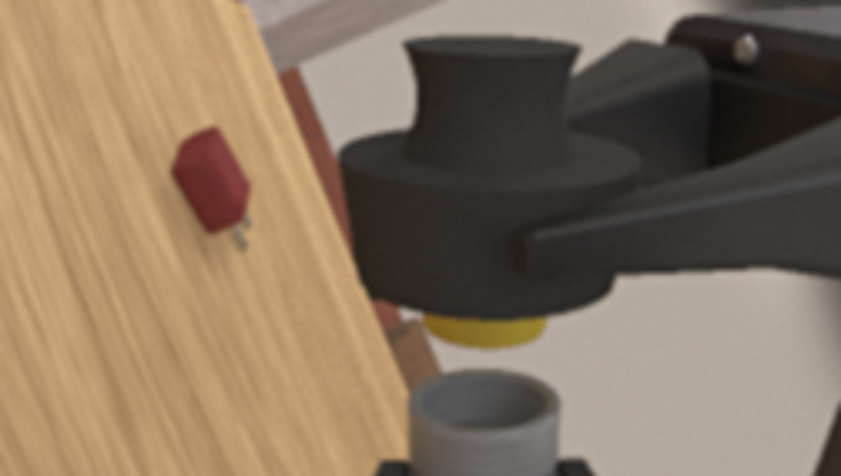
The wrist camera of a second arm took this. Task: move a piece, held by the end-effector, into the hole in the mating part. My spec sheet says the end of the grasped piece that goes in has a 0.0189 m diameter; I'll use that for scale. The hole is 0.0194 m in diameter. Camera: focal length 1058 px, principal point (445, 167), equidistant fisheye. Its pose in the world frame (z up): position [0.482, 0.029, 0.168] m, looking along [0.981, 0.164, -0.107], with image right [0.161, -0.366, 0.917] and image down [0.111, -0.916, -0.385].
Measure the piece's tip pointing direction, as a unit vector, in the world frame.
[0.33, -0.85, -0.41]

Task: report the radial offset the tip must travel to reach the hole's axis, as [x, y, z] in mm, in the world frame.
[-3.0, -1.2, 0.0]

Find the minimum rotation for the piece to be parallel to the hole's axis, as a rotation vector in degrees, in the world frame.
[-1, -1, 1]
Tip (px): (484, 326)
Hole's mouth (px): (484, 399)
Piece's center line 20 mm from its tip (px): (488, 198)
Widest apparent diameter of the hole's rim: 128 px
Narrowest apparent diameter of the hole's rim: 56 px
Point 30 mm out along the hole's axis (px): (486, 208)
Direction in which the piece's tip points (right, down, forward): [-0.02, 0.97, 0.23]
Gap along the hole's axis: 10.6 mm
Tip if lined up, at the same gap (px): (484, 335)
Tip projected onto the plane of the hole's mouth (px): (483, 389)
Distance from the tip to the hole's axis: 3.3 mm
